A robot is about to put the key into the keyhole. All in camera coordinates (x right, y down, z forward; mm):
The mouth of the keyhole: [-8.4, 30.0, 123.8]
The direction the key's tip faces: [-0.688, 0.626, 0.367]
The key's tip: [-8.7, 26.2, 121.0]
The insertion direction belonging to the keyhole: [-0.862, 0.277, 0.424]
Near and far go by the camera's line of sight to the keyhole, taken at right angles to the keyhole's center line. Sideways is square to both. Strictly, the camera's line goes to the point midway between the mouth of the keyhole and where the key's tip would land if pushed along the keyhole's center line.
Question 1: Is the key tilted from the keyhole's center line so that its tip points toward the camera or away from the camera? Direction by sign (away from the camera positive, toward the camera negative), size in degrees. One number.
4

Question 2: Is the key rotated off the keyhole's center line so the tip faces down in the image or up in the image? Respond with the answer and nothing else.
down

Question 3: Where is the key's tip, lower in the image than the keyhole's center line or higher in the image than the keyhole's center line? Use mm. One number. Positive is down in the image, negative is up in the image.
-3.1

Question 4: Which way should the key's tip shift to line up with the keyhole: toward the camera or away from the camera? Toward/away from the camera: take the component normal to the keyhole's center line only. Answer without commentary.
away
